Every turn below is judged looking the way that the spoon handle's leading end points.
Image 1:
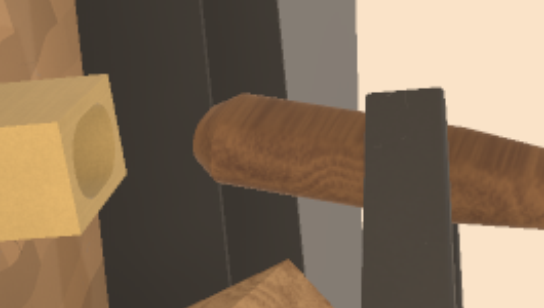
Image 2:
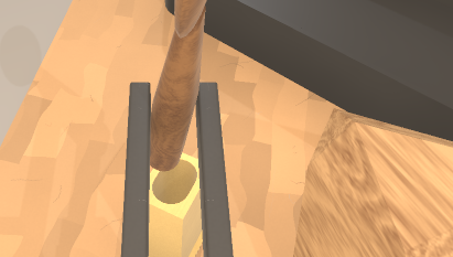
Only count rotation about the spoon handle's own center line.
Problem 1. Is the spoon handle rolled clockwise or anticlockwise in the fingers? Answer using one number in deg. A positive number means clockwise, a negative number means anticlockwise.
18
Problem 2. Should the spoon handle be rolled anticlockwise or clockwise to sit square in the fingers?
Anticlockwise
